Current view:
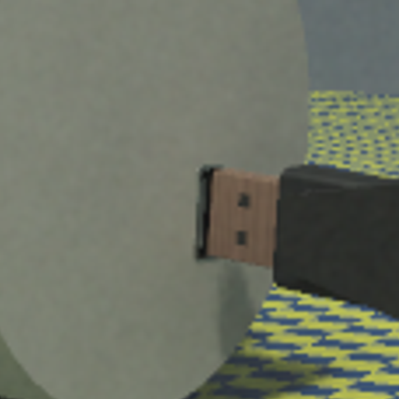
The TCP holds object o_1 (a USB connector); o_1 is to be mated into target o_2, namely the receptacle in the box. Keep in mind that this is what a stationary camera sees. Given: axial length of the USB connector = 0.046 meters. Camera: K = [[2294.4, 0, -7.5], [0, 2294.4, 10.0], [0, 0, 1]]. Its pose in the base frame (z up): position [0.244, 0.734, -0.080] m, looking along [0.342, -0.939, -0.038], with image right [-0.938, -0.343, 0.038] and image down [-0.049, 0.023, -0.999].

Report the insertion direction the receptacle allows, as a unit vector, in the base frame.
[0.93, -0.36, 0.00]

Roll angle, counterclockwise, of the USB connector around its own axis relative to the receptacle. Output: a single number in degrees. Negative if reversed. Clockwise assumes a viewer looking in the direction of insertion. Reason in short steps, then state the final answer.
Across its tip, its midline runs from [215, 253] to [221, 169]
Matched to the receptacle, that would run from [214, 253] to [221, 168]
So it's rolled about 2° counterclockwise
So: 2

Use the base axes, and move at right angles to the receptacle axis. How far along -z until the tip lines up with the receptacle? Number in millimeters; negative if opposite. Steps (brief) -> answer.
Move toward the bottom of the picture ≈ 0.5 mm, along [0.05, 0.14, -0.99]
Move to the far side ≈ 1.5 mm, along [-0.35, -0.92, -0.15]
z: 0.5 × -0.99 + 1.5 × -0.15 = -0.7 mm
So: 0.7

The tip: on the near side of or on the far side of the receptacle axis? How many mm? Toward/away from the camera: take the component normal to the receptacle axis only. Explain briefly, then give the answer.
Tip at [218, 211], receptacle at [209, 213]
Gap along the axis ≈ 2.5 mm
Pushed straight in, it lands at [203, 209]
Its miss has a component of 6.1 px to the near side
Scale that way ≈ 4.1 px/mm
Offset = 6.1 / 4.1 = 1.5 mm
So: near side, 1.5 mm

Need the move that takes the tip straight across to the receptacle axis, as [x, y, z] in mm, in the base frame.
[-0.5, -1.3, -0.7]

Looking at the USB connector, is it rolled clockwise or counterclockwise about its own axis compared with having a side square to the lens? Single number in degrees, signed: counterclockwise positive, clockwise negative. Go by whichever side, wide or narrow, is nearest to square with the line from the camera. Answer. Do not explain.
12
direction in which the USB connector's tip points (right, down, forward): [-0.76, -0.10, 0.64]
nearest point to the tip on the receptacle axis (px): [224, 215]
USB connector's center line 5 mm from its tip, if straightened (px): [247, 215]
